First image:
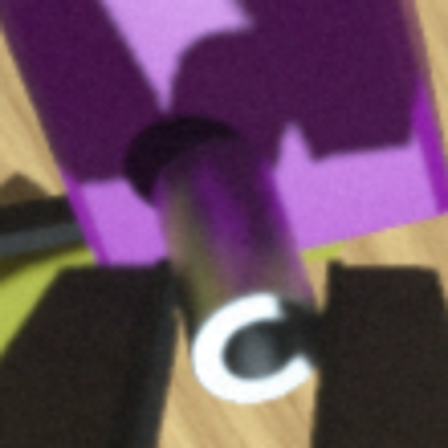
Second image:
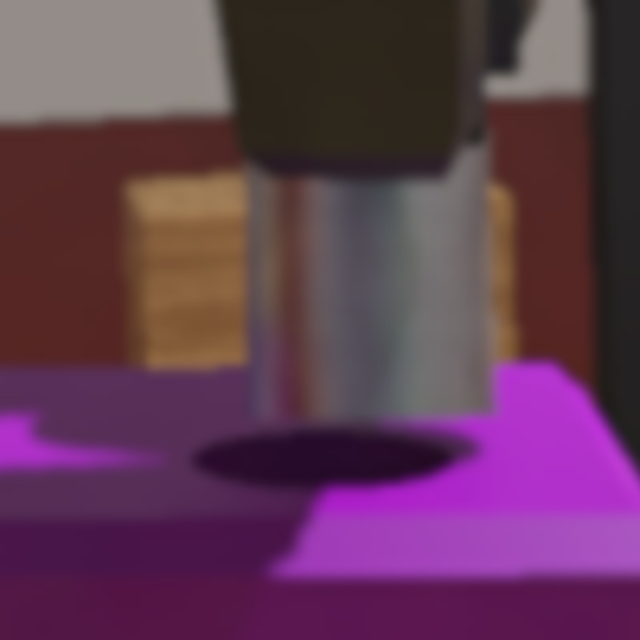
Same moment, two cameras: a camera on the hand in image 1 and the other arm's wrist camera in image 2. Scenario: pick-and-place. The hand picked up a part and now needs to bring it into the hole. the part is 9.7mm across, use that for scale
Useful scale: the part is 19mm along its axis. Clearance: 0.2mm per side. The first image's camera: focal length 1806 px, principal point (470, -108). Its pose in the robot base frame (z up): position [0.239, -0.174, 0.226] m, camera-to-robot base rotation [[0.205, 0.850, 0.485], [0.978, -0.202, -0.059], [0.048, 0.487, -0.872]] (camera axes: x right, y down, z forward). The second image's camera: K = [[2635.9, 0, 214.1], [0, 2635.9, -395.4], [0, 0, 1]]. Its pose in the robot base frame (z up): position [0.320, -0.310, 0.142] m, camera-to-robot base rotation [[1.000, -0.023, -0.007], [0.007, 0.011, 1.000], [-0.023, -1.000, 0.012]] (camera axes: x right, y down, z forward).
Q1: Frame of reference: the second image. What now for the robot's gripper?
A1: Tilt the part's tail end 9° toward the viewer, pivoting on its tip. Move the part 1.9 mm to the left and 1.7 mm toward the viewer. Then guide it straight in.
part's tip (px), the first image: (214, 190)
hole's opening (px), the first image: (187, 165)
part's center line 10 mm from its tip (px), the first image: (236, 267)
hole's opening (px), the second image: (322, 458)
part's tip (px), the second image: (372, 414)
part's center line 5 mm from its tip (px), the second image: (369, 280)
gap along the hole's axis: 1.3 mm
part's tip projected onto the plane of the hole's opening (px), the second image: (372, 448)
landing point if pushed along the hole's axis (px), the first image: (214, 180)
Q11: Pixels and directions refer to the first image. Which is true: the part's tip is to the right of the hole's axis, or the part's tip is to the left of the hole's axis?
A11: right
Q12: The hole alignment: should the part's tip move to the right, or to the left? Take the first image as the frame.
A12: left
